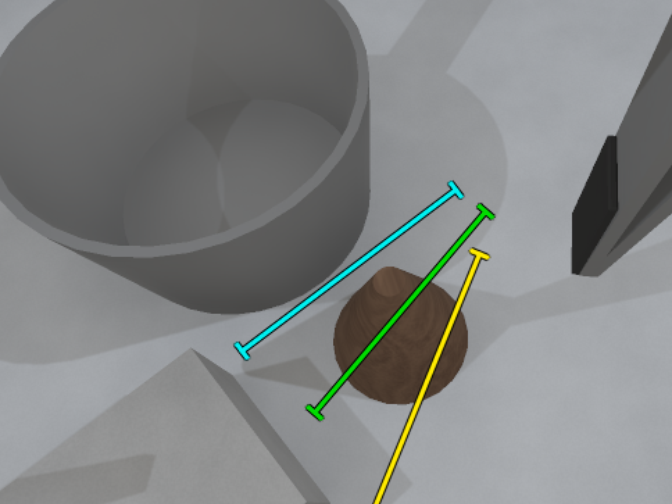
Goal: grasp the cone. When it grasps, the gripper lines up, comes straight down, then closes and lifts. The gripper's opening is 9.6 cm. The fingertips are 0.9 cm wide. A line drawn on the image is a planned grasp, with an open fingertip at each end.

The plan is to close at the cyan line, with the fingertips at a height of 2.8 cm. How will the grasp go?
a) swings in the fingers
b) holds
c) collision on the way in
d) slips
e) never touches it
e
